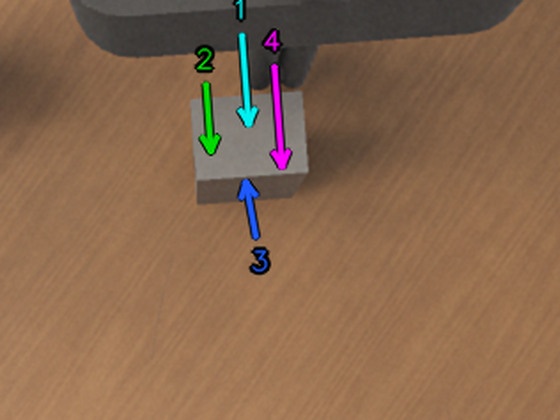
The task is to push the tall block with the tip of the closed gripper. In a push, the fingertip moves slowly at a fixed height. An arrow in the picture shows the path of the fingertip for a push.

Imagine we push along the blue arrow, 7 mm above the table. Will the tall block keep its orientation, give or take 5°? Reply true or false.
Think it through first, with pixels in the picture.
The push goes from (255, 236) to (245, 182).
In the picture, it goes mostly up.
The center of mass is at (245, 152). Projected to the push's height, it's at (242, 164).
The push's line passes through the center of mass.
Pushing up, through the center of mass, slides it with almost no turn.
Answer: true
